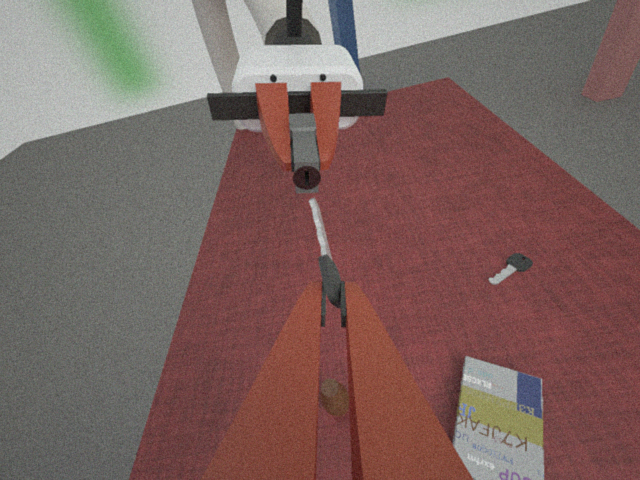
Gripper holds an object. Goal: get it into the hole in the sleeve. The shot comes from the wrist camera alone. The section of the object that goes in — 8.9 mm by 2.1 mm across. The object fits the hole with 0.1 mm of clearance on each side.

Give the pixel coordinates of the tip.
(313, 199)
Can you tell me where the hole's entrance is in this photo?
(306, 178)
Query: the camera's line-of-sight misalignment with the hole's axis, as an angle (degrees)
35 degrees
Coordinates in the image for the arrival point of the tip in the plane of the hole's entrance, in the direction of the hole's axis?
(310, 174)
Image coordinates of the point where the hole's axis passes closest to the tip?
(309, 203)
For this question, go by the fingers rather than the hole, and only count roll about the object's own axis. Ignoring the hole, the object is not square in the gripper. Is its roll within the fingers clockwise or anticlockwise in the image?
Anticlockwise
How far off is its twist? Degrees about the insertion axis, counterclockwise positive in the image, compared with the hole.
+22
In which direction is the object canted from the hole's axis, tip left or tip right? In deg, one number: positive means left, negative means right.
+6
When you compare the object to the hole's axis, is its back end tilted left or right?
right
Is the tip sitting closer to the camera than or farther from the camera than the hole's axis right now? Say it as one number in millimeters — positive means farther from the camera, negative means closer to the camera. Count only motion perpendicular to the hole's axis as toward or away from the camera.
-1.9
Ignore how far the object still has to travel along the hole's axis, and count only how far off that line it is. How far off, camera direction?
1.9 mm too close to the camera.
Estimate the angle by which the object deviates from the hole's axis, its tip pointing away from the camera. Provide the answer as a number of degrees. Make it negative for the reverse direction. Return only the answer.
-15
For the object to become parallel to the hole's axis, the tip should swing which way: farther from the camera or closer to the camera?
farther
